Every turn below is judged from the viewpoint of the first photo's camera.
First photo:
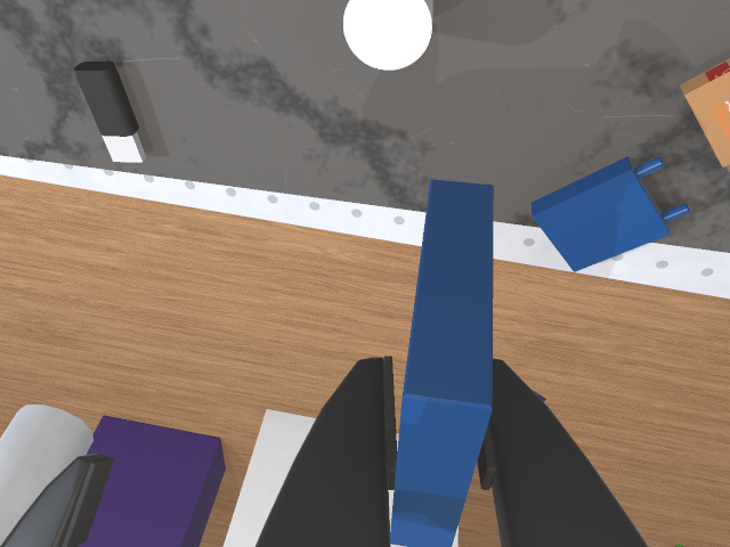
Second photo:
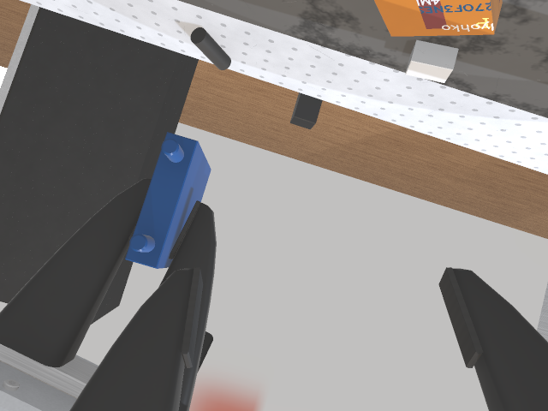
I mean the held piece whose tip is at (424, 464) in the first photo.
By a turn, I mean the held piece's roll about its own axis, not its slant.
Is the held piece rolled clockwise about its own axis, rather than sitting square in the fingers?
Yes
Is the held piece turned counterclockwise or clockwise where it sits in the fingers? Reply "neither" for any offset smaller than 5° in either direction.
Clockwise
